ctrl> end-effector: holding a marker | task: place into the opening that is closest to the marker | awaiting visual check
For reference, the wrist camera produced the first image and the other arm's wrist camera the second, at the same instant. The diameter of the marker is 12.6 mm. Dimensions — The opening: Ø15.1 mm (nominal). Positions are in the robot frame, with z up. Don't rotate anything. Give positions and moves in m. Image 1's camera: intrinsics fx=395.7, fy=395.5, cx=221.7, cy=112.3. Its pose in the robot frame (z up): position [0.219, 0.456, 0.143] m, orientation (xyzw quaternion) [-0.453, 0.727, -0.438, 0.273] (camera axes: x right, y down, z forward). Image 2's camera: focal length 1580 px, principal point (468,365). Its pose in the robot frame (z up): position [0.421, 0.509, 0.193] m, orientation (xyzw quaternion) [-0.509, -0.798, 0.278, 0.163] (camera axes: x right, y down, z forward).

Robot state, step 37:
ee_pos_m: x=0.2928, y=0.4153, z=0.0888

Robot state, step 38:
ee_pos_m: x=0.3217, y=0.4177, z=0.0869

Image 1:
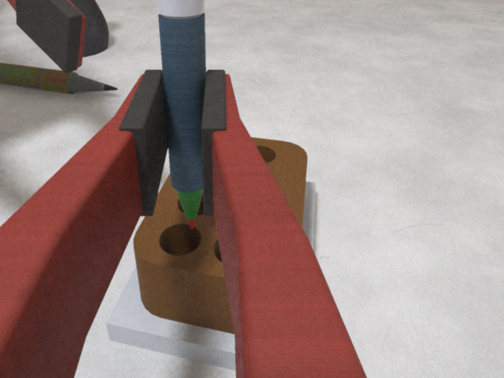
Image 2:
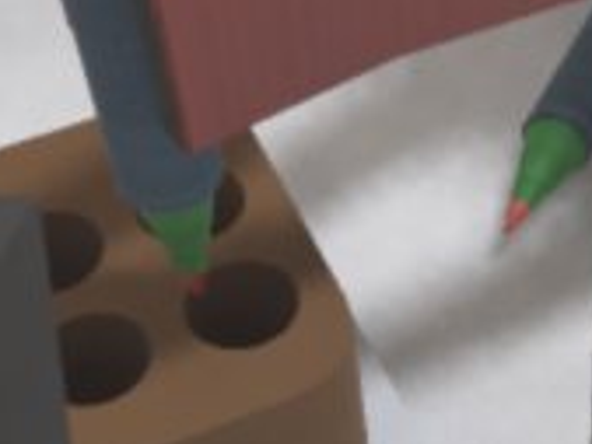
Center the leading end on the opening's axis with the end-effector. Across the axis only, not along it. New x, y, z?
x=0.3201, y=0.4229, z=0.0869
